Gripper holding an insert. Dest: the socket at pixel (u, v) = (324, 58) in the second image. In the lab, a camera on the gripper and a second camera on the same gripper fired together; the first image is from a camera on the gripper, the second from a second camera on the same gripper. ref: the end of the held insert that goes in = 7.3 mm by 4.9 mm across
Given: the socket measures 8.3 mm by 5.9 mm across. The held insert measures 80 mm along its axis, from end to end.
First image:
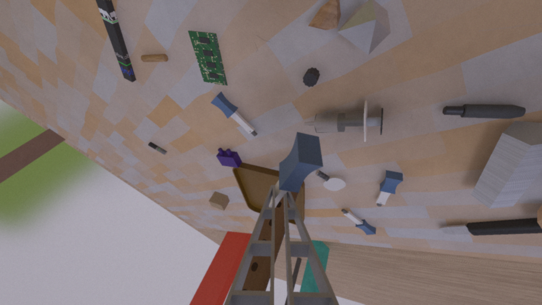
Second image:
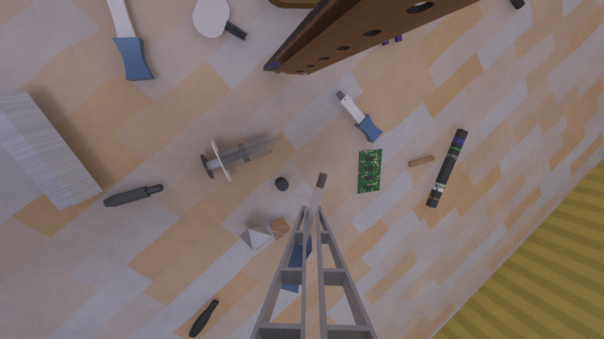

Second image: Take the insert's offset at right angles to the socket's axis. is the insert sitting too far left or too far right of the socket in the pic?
too far right
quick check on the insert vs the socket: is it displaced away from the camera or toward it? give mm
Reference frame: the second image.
toward the camera, 11.1 mm
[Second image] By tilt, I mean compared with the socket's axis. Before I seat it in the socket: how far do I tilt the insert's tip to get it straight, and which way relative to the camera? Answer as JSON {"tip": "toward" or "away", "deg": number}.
{"tip": "toward", "deg": 6}
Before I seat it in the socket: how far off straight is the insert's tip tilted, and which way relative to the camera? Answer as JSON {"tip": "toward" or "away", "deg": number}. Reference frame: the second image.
{"tip": "away", "deg": 6}
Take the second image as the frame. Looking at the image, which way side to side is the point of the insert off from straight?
Right
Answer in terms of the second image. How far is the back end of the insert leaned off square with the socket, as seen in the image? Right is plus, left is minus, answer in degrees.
-16°
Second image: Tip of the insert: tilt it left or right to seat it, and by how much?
Left by 16°
